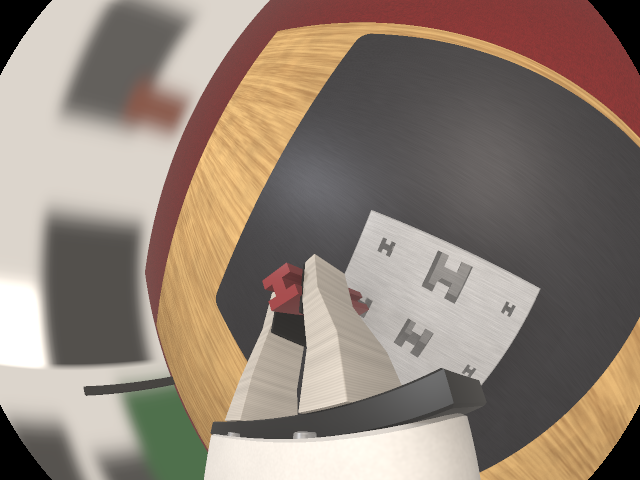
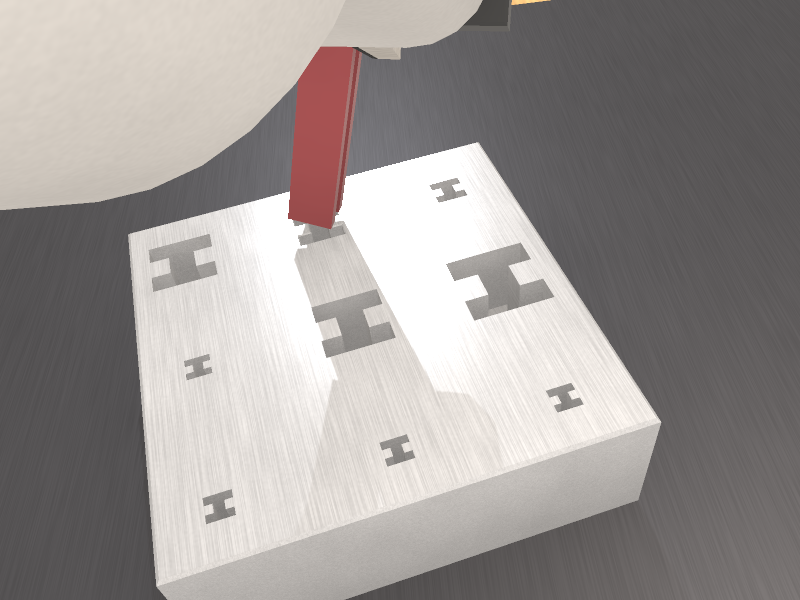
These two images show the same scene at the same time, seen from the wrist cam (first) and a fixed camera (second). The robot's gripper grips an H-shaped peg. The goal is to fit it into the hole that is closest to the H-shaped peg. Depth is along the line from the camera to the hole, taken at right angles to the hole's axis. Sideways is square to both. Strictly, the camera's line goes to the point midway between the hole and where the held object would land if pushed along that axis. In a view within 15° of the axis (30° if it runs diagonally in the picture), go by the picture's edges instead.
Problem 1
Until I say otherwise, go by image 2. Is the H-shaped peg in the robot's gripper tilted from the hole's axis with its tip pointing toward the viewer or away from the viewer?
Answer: Toward
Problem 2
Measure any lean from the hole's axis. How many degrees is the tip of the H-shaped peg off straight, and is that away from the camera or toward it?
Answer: 3°, toward the camera
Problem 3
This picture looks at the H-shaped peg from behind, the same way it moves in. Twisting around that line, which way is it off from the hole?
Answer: Clockwise.
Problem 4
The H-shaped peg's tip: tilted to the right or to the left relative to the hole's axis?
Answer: Left
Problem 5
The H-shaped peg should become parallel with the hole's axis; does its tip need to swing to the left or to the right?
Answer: Right
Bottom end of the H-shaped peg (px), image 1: [356, 305]
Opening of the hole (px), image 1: [359, 304]
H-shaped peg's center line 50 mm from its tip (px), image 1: [311, 295]
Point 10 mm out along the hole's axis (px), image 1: [351, 307]
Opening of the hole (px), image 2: [318, 225]
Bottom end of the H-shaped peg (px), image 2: [315, 211]
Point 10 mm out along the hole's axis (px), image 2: [312, 198]
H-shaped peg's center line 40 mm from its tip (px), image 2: [329, 80]
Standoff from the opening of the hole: 5.0 mm
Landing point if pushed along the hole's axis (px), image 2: [318, 225]
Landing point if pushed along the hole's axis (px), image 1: [359, 304]
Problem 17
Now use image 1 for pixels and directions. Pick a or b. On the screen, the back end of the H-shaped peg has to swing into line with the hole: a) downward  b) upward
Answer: a
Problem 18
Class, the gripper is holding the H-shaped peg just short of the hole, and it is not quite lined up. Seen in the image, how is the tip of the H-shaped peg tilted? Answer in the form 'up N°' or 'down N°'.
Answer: down 11°
